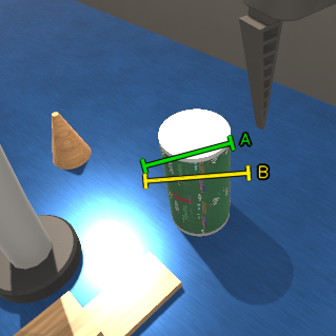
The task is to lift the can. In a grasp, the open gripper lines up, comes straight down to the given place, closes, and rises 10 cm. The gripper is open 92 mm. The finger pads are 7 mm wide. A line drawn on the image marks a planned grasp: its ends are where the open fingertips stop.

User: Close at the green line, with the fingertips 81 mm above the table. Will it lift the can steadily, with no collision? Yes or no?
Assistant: Yes
